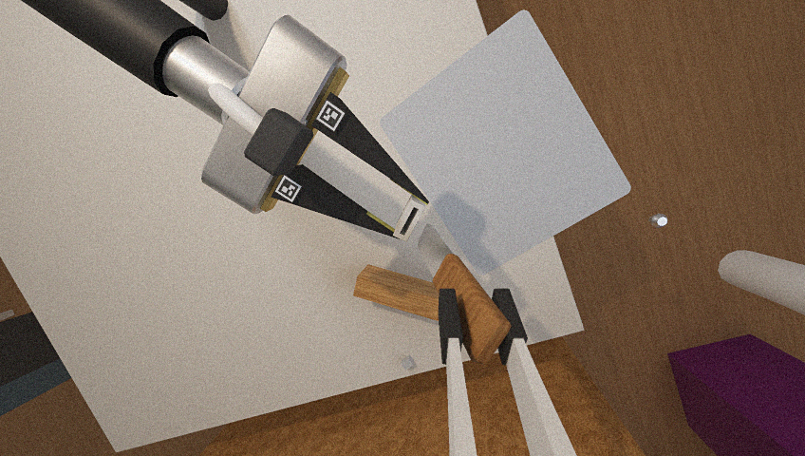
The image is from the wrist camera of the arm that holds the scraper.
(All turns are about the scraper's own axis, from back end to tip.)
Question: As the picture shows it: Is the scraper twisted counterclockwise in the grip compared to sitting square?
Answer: no

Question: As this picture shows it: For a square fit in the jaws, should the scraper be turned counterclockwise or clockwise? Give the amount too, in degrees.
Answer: counterclockwise, 27°

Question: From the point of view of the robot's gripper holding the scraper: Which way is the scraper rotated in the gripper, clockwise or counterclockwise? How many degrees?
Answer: clockwise, 27°

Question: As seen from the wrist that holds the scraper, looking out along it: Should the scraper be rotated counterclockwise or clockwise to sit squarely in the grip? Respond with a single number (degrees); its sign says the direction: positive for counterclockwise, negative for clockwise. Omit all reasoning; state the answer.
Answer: 27
